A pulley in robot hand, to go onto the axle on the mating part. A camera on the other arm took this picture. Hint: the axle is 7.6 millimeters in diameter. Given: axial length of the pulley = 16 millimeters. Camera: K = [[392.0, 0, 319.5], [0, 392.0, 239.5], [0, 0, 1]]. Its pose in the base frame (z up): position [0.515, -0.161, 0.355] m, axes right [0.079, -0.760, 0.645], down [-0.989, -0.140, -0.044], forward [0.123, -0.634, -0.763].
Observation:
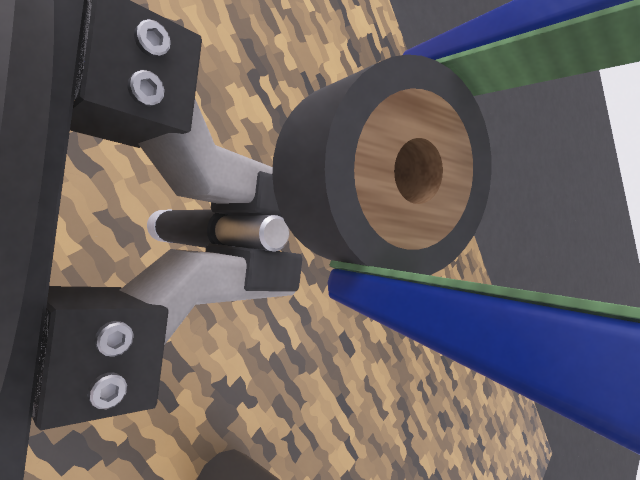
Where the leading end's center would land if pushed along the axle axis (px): [279, 183]
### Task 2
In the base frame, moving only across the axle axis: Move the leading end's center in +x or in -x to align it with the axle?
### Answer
-x
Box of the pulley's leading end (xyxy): [270, 85, 415, 261]
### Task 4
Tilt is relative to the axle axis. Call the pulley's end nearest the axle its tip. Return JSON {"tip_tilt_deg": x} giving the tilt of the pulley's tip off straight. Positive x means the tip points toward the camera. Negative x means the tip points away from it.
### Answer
{"tip_tilt_deg": -10}
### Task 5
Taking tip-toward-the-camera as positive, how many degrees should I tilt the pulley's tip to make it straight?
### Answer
10 degrees
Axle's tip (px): [276, 233]
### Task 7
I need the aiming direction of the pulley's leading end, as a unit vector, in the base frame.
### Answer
[0.17, -0.16, -0.97]
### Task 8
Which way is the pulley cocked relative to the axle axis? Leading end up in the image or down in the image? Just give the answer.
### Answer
Up
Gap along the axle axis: 21.3 mm
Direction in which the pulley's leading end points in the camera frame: [-0.49, -0.11, 0.86]
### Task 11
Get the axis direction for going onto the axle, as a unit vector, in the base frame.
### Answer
[0.09, 0.01, -1.00]
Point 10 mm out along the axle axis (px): [305, 235]
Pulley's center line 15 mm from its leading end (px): [414, 171]
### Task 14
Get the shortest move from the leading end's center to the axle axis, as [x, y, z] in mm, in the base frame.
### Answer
[-10.3, -1.2, -1.0]
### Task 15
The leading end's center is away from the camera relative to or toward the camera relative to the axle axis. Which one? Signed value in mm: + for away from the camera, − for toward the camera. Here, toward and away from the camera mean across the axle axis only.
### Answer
1.0
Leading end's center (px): [350, 175]
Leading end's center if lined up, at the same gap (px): [347, 238]
